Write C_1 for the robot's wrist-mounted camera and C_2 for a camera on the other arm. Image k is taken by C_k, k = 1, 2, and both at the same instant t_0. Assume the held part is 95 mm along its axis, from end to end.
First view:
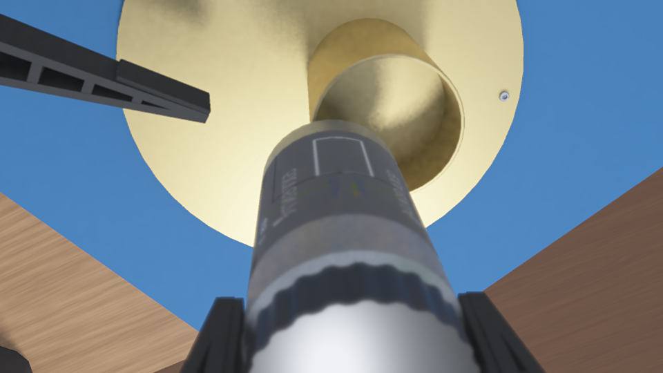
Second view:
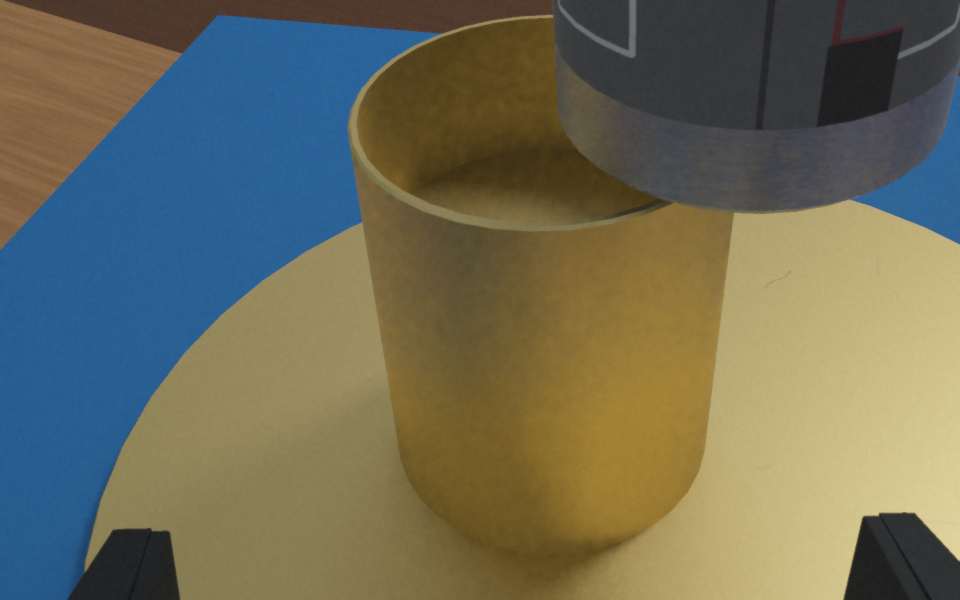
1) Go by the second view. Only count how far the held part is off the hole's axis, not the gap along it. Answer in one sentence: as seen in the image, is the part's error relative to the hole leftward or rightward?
Its error is rightward.

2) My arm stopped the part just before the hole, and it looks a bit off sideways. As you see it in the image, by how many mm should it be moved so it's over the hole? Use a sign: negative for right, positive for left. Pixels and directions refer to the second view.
+25.9 mm

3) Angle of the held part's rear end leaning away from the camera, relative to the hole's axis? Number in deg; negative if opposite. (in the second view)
-1

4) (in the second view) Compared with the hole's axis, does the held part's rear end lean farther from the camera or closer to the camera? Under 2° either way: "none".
none

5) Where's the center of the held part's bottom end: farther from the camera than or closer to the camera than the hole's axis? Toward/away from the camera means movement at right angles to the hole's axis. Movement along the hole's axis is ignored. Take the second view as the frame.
closer

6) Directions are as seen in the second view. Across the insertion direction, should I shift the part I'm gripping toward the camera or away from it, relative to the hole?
I should shift it away from the camera.

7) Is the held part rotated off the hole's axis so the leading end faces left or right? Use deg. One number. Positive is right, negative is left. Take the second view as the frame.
2
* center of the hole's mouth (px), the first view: [388, 131]
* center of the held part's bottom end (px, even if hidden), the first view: [330, 182]
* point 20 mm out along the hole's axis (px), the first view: [397, 155]
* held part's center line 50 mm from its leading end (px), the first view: [342, 262]
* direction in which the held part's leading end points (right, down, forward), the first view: [-0.06, -0.43, 0.90]
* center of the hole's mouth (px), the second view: [543, 106]
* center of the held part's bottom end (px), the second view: [744, 108]
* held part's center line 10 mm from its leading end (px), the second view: [751, 37]
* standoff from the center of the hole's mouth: 0.0031 m
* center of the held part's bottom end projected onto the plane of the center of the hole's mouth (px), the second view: [742, 128]
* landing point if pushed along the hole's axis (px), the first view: [329, 178]

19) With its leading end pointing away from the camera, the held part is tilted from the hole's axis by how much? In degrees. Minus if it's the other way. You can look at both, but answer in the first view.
2

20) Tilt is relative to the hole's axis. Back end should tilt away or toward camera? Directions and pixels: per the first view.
away
